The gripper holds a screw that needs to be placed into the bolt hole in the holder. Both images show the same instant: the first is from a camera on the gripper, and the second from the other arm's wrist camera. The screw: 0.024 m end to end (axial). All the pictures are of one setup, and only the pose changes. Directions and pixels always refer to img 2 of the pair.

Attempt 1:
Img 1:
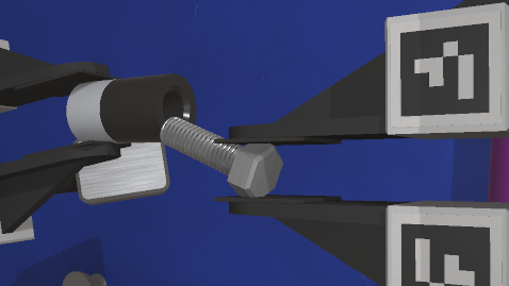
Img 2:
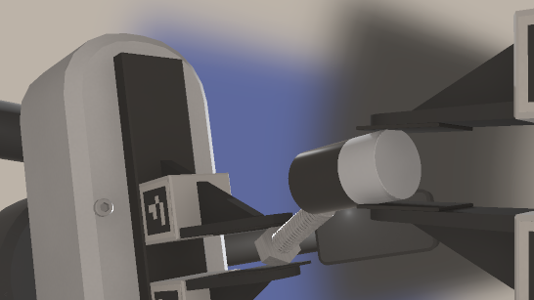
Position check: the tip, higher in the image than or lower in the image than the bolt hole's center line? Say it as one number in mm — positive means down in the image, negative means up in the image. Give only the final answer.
5.3

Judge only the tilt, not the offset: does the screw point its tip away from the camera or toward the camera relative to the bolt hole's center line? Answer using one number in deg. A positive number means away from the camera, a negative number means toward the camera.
-1.3
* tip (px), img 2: (325, 204)
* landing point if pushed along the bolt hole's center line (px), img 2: (331, 203)
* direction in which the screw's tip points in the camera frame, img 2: [0.60, -0.51, -0.61]

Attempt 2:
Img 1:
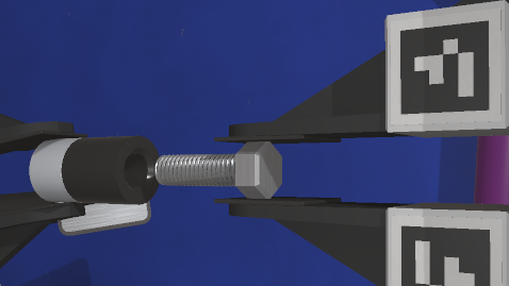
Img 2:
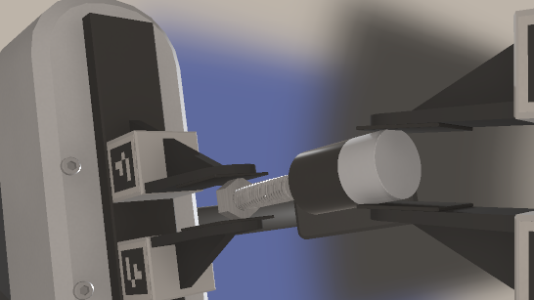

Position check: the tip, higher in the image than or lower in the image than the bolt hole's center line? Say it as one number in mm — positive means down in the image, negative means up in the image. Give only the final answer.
0.0

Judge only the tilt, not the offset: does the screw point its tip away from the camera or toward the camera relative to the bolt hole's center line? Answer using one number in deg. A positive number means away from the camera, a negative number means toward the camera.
0.0
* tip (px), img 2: (294, 186)
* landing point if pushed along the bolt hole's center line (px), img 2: (313, 182)
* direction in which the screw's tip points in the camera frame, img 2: [0.74, -0.17, -0.65]

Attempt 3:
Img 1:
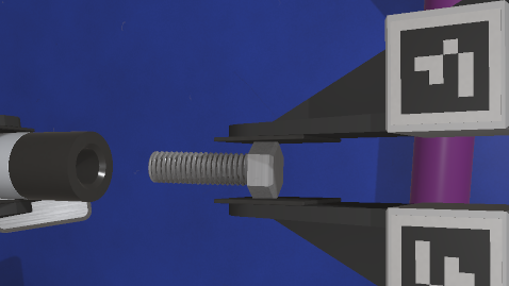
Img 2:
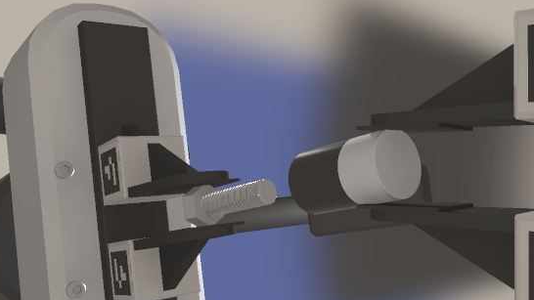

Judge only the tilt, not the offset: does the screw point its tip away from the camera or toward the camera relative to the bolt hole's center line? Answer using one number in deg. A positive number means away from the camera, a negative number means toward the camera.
9.7
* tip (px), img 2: (268, 191)
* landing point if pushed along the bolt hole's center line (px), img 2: (307, 182)
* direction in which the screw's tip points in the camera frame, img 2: [0.84, -0.19, -0.51]
